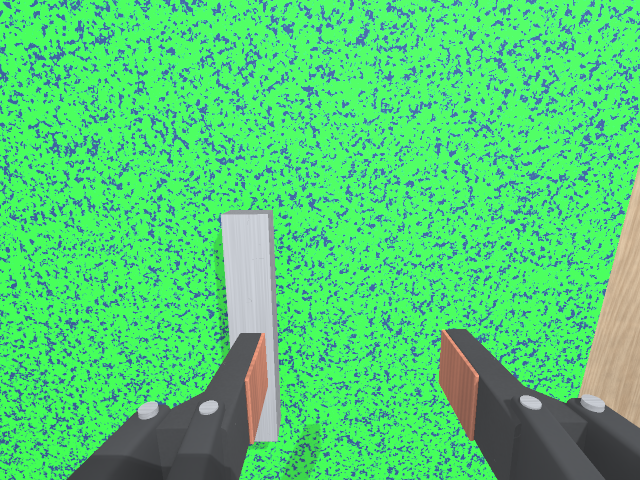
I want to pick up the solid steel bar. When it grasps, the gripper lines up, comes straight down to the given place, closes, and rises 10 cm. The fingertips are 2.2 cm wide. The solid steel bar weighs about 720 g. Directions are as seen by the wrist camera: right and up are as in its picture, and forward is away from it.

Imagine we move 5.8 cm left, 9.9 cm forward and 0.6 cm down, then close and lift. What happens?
It's held firmly, and lifts cleanly.

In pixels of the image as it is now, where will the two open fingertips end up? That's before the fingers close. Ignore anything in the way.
(204, 317) and (302, 315)

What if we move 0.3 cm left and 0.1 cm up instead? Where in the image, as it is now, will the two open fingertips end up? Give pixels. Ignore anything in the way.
(259, 356) and (432, 353)

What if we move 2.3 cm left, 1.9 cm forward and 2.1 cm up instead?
(221, 297) and (371, 294)

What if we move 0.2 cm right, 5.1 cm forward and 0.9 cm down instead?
(285, 343) and (409, 341)

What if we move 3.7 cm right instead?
(363, 359) and (537, 356)

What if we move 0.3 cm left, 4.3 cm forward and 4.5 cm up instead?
(274, 241) and (404, 239)

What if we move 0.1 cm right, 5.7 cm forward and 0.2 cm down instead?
(285, 326) and (405, 324)

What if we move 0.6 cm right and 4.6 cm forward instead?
(292, 328) and (420, 326)
